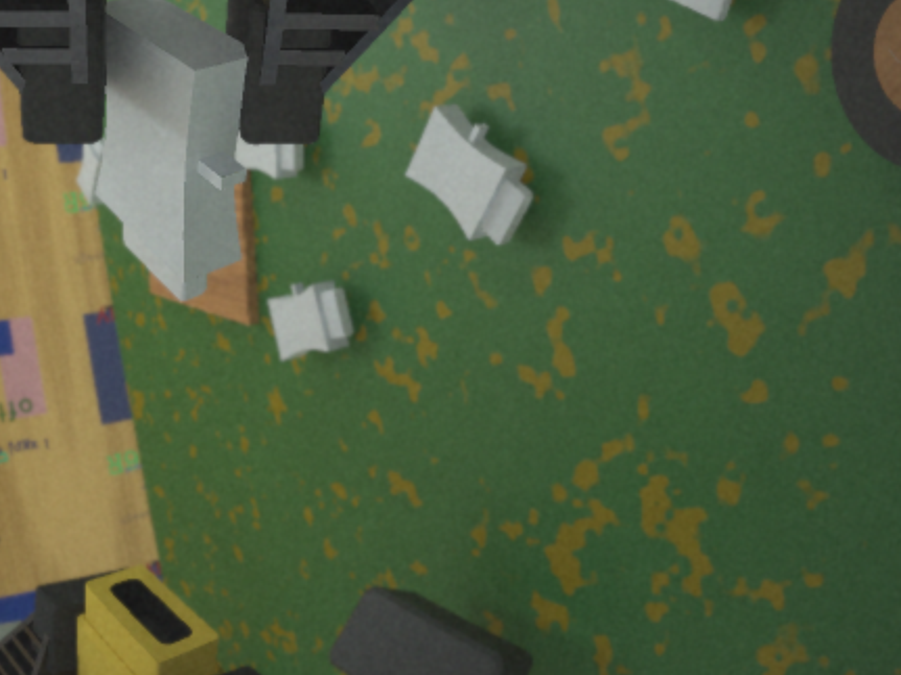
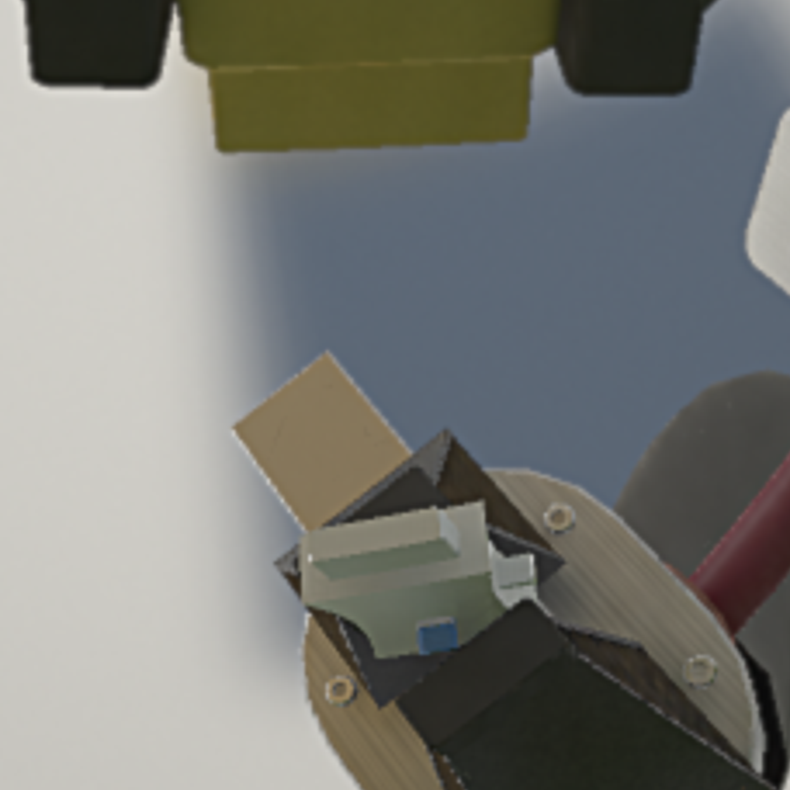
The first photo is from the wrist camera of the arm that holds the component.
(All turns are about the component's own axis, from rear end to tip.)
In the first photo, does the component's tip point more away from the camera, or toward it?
Away

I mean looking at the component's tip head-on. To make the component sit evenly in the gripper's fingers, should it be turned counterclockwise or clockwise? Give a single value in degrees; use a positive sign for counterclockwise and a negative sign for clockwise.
30.6

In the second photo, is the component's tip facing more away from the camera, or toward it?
Toward

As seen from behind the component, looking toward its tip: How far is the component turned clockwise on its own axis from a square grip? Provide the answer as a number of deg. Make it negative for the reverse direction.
-30.6

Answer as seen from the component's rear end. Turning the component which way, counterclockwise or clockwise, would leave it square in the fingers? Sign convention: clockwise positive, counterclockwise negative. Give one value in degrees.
30.6
